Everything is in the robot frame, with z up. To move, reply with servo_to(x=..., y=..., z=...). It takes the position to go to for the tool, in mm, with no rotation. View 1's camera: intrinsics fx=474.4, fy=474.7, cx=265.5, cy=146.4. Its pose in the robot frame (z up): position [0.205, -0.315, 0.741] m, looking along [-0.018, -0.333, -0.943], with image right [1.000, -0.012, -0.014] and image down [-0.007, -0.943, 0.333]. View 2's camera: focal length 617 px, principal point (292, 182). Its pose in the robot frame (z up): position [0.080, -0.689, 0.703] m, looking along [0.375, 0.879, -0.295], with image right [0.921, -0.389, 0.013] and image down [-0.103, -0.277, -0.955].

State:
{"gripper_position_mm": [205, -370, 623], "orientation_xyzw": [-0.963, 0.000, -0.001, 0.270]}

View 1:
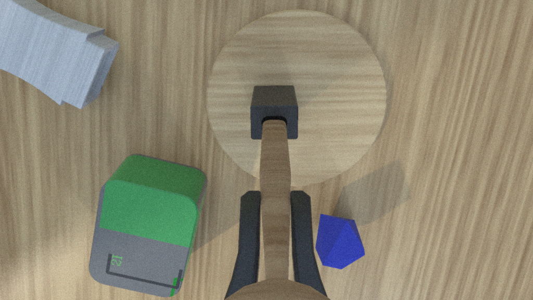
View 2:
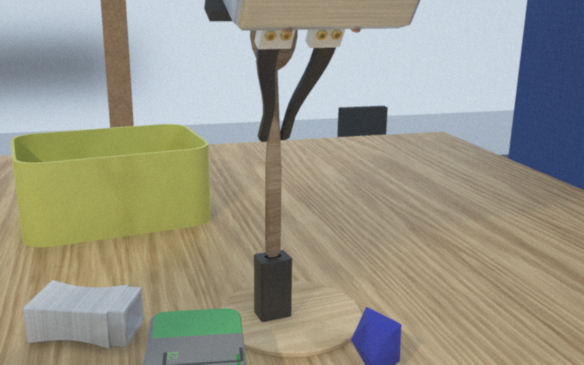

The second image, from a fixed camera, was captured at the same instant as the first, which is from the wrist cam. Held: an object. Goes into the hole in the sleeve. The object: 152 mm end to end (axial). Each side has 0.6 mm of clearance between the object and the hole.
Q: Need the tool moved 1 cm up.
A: servo_to(x=205, y=-370, z=633)

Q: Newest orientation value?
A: [-0.963, 0.000, -0.001, 0.270]
